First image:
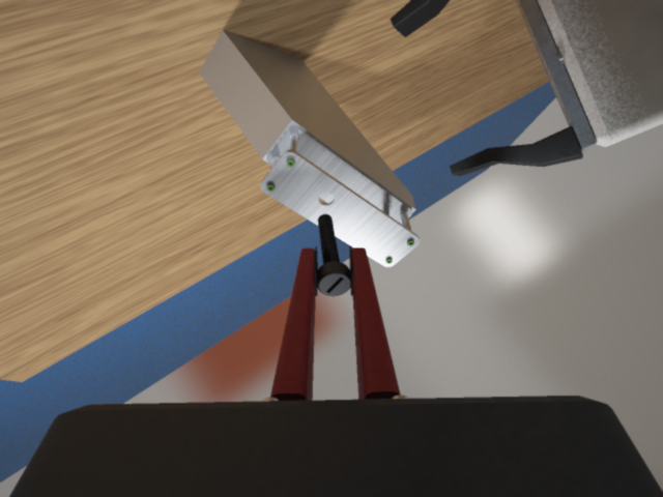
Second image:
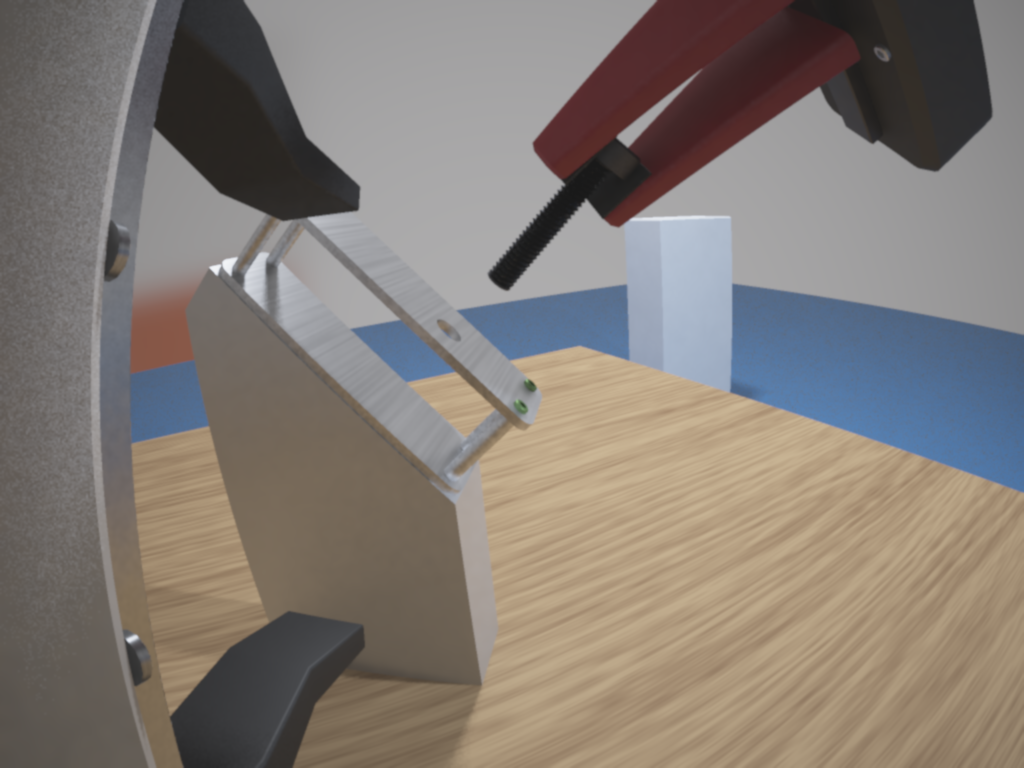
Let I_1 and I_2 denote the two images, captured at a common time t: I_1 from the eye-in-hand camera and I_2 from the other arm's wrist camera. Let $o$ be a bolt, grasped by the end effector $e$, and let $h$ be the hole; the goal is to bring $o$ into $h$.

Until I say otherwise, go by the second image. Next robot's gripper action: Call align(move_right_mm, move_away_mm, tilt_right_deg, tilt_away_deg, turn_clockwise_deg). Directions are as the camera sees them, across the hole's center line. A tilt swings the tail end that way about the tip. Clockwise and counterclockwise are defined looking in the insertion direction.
align(-0.9, 0.1, 3, 5, 0)
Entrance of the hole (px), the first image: (326, 199)
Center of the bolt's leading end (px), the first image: (324, 219)
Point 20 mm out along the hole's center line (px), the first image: (326, 220)
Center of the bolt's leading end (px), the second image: (498, 281)
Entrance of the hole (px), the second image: (449, 330)
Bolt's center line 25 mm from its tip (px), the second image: (556, 213)
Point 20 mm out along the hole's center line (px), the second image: (495, 279)
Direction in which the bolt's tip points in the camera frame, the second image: [-0.62, 0.67, 0.42]
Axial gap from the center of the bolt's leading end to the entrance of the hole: 20.1 mm
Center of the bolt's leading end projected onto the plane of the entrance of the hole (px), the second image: (451, 332)
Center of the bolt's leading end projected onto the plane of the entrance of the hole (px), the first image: (325, 198)
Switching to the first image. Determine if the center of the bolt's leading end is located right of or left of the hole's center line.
Left
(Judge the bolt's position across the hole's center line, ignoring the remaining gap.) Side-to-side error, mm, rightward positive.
-0.7 mm
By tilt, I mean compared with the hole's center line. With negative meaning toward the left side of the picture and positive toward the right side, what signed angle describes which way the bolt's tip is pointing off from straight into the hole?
-5°
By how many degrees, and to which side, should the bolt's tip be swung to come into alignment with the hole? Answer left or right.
5 degrees, right
